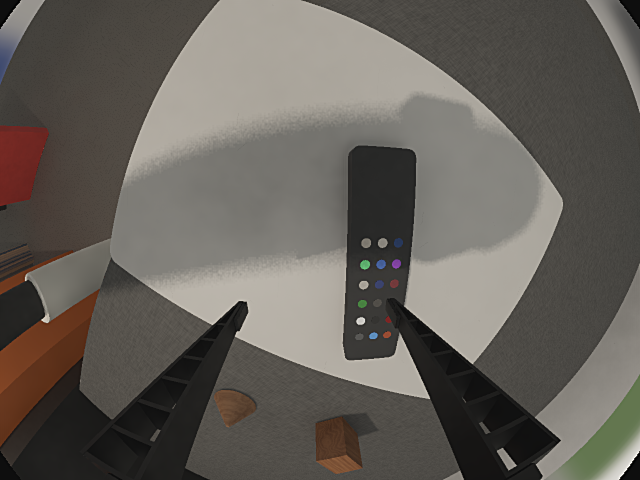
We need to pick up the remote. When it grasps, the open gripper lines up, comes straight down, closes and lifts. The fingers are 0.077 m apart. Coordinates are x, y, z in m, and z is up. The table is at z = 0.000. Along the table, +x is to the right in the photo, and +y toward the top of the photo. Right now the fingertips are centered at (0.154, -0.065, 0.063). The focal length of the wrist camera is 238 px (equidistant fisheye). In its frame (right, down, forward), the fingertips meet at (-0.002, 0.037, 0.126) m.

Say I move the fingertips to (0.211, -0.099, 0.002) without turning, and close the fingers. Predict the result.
It's held firmly, and lifts cleanly.

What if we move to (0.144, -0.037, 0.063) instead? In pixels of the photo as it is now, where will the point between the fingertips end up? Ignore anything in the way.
(297, 258)

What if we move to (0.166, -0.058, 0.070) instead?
(341, 301)

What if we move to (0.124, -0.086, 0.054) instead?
(268, 327)

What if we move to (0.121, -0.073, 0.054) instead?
(261, 310)

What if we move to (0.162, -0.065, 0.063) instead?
(332, 306)

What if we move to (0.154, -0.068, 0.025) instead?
(316, 283)

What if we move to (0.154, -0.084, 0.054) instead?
(316, 325)

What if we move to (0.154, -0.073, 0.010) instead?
(316, 281)
